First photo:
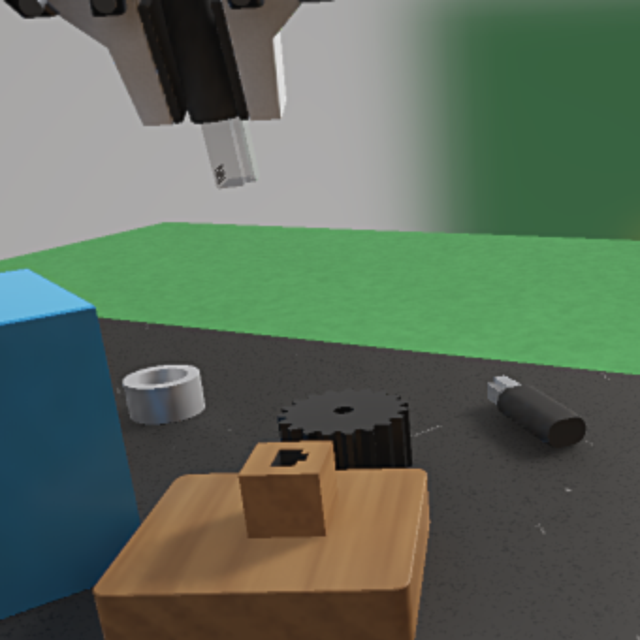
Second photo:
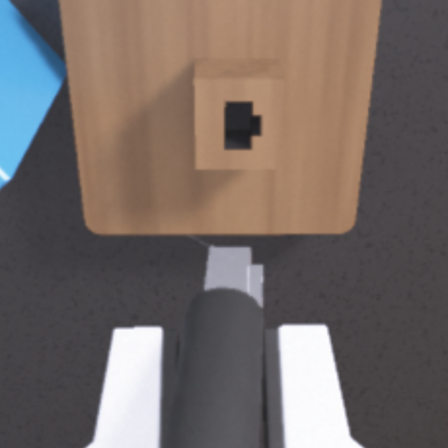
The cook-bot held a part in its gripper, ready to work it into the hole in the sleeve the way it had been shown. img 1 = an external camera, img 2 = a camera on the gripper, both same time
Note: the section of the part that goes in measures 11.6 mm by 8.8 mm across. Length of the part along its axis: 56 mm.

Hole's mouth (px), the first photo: (287, 457)
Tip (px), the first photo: (235, 182)
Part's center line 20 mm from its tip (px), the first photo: (215, 94)
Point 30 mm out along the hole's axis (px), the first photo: (273, 352)
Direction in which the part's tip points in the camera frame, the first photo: [0.13, 0.87, 0.48]
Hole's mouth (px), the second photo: (238, 125)
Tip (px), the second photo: (230, 275)
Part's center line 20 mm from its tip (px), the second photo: (222, 352)
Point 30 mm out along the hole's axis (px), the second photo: (242, 173)
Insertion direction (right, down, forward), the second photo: [-0.02, -0.61, 0.79]
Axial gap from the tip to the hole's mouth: 72.9 mm
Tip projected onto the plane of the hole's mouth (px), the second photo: (224, 129)
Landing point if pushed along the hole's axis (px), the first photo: (274, 459)

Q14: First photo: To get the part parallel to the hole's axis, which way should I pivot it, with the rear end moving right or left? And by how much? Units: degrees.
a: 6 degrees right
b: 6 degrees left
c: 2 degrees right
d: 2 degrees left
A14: a

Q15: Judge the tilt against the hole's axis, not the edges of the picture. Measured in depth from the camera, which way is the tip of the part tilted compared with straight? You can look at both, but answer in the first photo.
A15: Away from the camera

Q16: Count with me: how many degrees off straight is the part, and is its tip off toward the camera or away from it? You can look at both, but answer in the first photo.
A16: 5 degrees, away from the camera.
